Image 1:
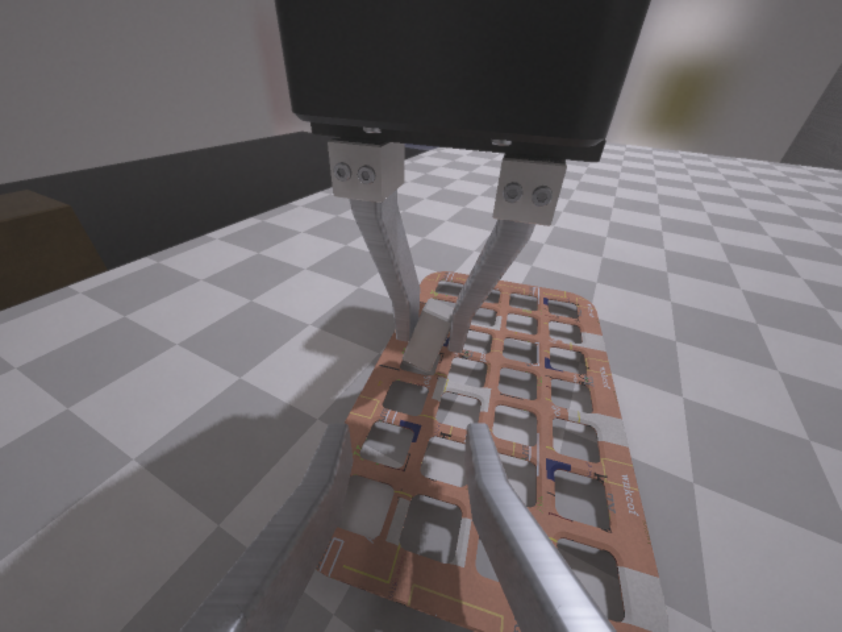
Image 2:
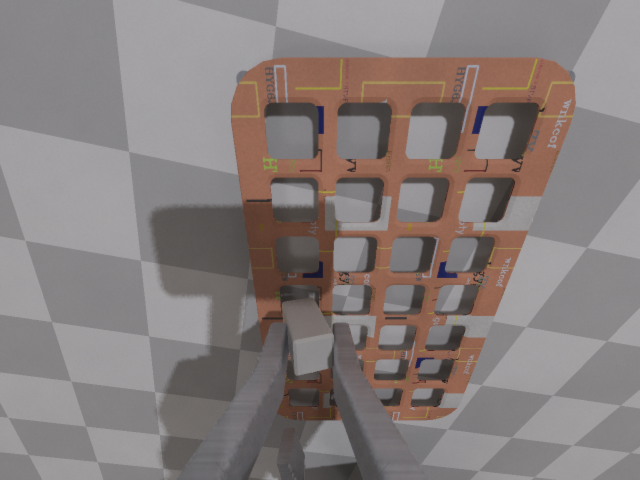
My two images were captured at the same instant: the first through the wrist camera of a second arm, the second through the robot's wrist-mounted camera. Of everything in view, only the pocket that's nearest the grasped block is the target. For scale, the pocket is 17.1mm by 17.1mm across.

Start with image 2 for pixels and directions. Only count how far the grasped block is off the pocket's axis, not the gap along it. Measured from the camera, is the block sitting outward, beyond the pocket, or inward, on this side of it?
Outward
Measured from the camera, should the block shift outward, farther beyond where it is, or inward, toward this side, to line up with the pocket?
Inward
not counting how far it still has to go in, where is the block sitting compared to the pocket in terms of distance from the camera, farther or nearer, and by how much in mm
farther, 3 mm
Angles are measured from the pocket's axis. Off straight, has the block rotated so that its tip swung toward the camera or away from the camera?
Away from the camera
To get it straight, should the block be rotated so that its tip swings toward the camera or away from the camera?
Toward the camera
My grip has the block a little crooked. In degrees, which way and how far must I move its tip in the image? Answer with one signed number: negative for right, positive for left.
-14°
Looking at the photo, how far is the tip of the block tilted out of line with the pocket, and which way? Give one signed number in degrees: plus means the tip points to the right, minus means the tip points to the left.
-14°
